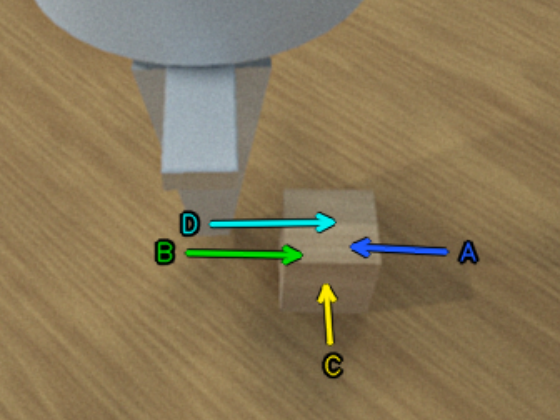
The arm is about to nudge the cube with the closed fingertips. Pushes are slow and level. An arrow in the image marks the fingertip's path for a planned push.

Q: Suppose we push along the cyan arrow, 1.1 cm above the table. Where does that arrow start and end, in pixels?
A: From (211, 224) to (331, 222)

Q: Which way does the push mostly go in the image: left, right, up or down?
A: right

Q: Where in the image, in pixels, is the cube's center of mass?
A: (325, 252)

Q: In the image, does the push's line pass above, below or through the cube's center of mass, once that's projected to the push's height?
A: Above it

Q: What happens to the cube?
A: It slides, and turns clockwise by about 45° (seen from above).
